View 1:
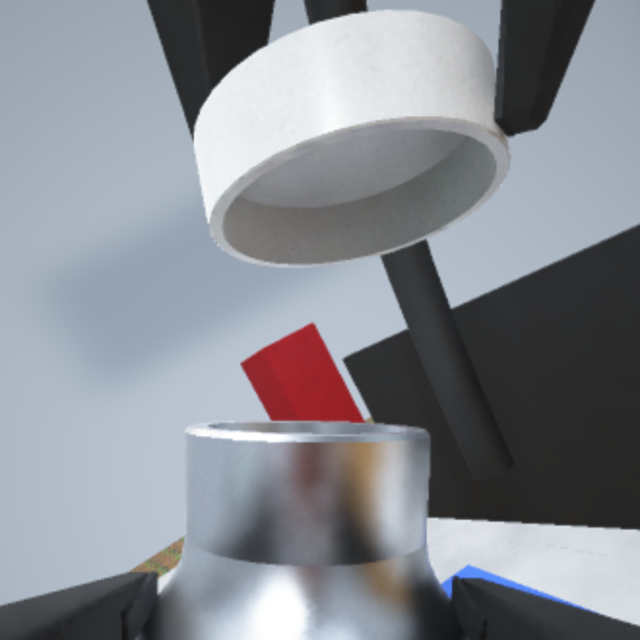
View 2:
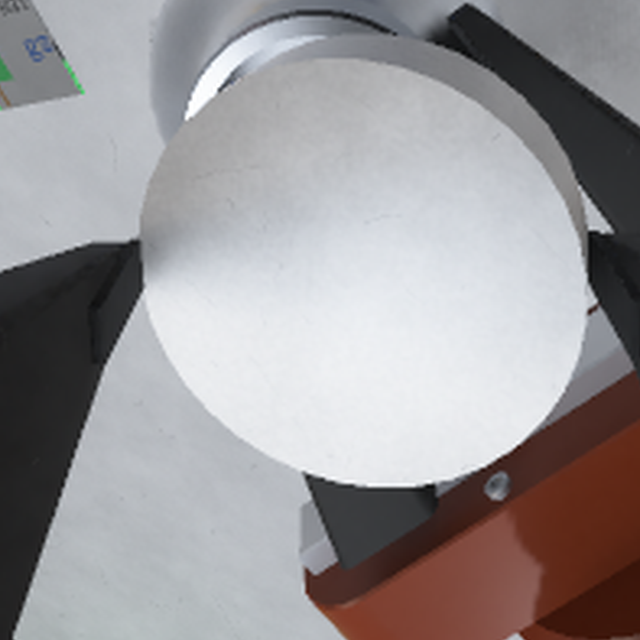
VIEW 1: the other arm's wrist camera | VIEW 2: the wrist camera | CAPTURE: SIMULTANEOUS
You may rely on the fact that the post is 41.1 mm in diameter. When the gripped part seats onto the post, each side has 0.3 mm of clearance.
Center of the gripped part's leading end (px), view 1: (356, 211)
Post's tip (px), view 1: (307, 426)
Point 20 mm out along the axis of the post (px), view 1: (310, 305)
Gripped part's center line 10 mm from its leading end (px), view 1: (345, 147)
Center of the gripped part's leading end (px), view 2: (376, 233)
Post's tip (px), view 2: (316, 149)
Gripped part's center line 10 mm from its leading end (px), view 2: (354, 271)
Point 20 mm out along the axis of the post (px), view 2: (308, 195)
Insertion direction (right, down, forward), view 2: [0.04, -0.21, 0.98]
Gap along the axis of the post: 33.5 mm
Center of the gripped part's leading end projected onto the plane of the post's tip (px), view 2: (373, 146)
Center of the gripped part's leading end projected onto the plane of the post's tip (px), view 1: (350, 429)
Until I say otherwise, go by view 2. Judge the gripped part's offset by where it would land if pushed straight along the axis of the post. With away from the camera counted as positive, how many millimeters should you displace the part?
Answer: 1.0 mm
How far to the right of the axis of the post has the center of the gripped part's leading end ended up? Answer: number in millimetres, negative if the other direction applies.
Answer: +8.3
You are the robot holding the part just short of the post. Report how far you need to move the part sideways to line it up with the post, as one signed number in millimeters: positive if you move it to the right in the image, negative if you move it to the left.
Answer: -8.3 mm
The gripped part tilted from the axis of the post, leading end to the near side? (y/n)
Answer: Yes
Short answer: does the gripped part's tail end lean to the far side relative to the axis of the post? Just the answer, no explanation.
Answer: Yes
